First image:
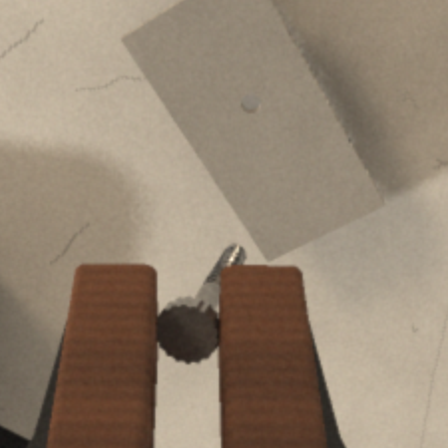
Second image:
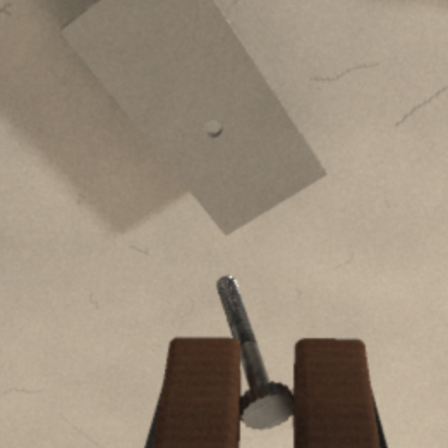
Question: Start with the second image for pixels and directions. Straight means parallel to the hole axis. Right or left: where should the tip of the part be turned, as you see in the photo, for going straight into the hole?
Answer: right
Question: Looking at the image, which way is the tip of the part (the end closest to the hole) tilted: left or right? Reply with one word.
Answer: left
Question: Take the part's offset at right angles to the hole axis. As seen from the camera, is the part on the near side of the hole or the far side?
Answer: near
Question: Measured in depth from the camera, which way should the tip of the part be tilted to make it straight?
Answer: Away from the camera
